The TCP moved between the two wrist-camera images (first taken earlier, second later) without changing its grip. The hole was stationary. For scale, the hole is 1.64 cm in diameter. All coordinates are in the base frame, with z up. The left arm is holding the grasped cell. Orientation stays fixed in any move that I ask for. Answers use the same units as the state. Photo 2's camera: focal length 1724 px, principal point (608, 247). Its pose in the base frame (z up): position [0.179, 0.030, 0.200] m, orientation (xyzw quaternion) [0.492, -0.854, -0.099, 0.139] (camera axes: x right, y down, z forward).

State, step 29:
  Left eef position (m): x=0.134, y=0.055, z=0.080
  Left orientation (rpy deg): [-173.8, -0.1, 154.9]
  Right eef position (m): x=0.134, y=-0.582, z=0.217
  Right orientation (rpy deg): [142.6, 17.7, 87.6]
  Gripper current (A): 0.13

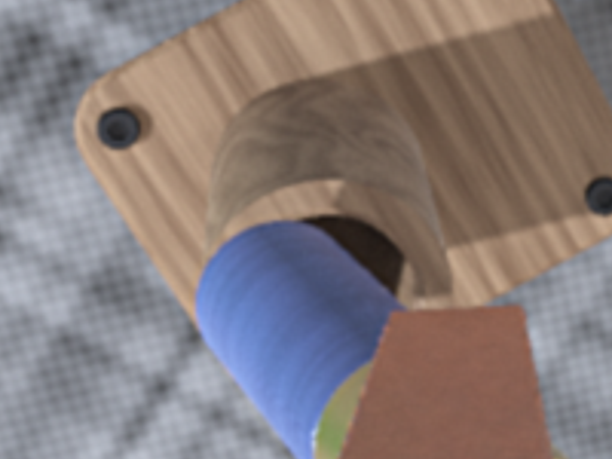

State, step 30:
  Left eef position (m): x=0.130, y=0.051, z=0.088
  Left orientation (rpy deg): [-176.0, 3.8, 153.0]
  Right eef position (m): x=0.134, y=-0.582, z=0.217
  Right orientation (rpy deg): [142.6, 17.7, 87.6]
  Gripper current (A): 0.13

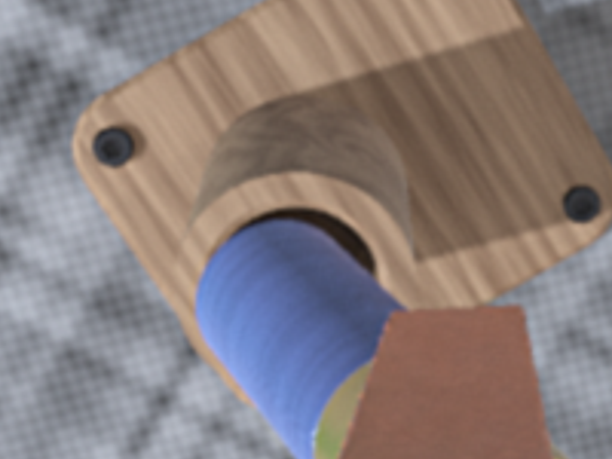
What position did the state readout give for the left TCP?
x=0.130, y=0.051, z=0.088
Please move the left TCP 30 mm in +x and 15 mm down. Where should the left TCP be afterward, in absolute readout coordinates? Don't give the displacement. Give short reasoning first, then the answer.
Now at x=0.130, y=0.051, z=0.088
Move by x=0.030, y=0.000, z=-0.015
x: 0.130 + 0.030 = 0.160
y: 0.051 + 0.000 = 0.051
z: 0.088 - 0.015 = 0.073
So: x=0.160, y=0.051, z=0.073
